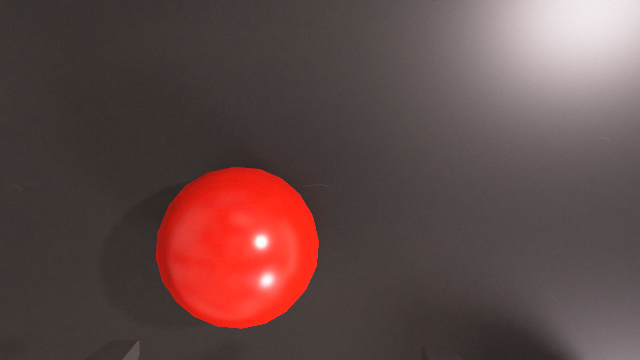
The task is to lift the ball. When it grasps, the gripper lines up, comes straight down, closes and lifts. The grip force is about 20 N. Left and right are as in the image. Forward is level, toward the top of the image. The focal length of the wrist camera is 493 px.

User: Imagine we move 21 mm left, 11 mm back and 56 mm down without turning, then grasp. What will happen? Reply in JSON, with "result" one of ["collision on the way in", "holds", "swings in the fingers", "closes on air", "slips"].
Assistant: {"result": "slips"}

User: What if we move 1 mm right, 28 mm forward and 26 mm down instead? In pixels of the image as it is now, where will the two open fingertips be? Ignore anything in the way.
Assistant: (166, 228) and (410, 233)

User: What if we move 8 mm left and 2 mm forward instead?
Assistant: (110, 339) and (393, 344)

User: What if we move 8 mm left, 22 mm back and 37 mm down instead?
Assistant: (158, 355) and (376, 359)

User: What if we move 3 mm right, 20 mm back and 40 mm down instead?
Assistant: (190, 347) and (406, 351)

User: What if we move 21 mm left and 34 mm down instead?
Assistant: (116, 300) and (342, 304)
